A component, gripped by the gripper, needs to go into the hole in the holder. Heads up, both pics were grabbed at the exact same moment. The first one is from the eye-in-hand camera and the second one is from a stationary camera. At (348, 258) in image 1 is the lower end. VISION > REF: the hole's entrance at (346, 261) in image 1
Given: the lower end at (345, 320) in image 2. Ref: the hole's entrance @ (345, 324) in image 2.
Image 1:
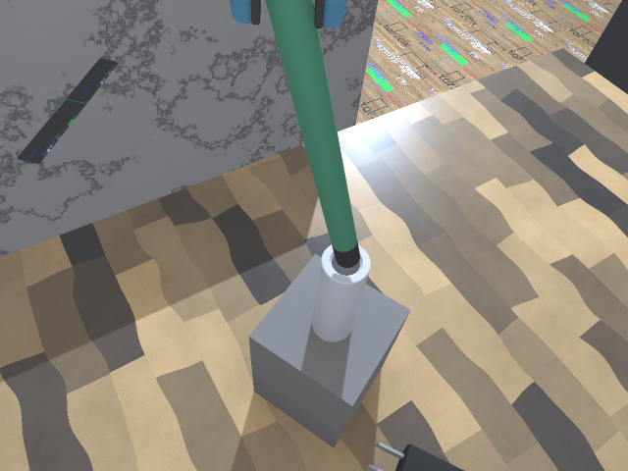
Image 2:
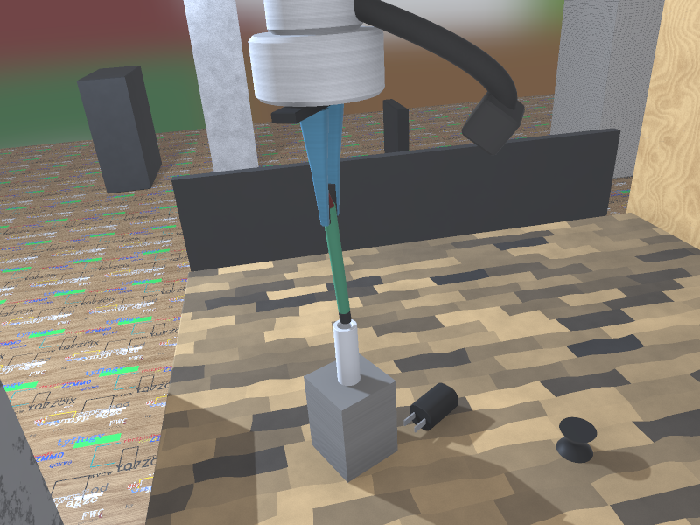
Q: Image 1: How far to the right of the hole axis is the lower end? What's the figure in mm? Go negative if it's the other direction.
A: 0.4
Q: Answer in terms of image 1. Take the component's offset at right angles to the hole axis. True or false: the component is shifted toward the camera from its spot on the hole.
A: True
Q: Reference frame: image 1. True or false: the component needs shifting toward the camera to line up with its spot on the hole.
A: False
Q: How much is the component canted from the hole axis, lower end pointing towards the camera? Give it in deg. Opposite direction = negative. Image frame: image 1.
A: -5.7
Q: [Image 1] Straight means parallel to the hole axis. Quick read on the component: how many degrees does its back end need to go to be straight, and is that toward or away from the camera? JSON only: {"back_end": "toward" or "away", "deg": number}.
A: {"back_end": "away", "deg": 5.7}
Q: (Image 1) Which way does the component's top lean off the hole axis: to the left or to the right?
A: Left
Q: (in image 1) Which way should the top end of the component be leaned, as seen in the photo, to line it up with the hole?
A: Right
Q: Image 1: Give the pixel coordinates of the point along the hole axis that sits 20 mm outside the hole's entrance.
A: (353, 231)
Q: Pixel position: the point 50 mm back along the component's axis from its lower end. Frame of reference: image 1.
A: (329, 175)
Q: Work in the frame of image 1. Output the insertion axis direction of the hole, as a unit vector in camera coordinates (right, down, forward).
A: [-0.07, 0.58, 0.81]
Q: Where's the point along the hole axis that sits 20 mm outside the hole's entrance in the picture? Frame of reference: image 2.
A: (343, 303)
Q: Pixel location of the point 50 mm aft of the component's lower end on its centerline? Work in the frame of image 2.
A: (338, 275)
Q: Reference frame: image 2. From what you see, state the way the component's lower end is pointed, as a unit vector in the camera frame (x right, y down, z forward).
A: [0.10, 0.76, 0.65]
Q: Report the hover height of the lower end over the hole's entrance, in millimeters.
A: 3.9 mm
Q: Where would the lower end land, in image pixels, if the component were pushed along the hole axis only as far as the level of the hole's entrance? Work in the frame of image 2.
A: (346, 324)
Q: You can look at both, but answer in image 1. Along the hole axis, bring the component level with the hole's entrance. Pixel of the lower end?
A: (346, 263)
